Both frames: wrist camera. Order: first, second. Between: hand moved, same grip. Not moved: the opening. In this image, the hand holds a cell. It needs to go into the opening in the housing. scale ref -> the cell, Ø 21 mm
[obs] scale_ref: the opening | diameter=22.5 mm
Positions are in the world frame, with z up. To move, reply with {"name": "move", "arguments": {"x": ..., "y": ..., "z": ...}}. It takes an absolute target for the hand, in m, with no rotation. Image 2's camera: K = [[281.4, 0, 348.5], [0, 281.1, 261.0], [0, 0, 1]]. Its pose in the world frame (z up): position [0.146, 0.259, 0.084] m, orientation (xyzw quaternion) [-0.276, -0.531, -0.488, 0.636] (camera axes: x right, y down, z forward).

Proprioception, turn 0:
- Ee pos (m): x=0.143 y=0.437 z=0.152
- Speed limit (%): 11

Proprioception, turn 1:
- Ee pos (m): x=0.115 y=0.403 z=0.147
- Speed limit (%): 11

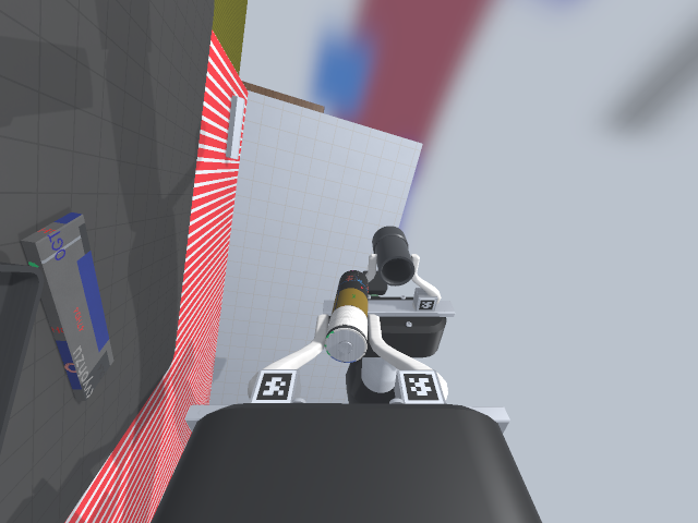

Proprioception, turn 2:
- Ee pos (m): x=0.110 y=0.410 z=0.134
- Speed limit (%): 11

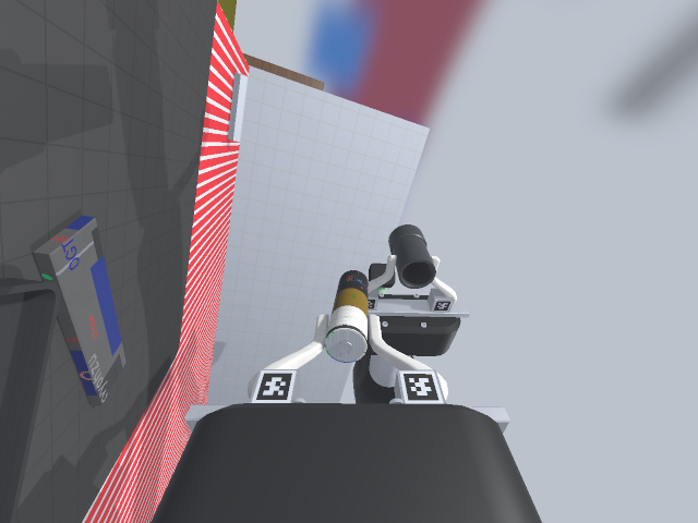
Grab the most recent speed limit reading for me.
11%
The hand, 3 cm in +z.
{"name": "move", "arguments": {"x": 0.110, "y": 0.410, "z": 0.164}}
